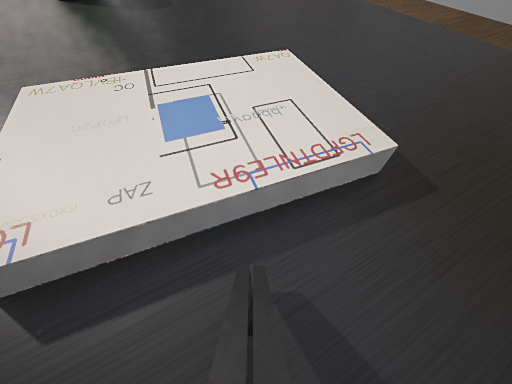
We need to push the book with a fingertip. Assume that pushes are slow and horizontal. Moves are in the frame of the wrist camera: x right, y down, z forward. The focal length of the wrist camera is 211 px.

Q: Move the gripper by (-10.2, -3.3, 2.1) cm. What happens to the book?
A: It slides, and turns clockwise by about 20° (seen from above).

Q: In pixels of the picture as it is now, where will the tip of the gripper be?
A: (62, 193)

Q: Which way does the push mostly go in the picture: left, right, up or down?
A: left

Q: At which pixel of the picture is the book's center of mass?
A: (194, 128)
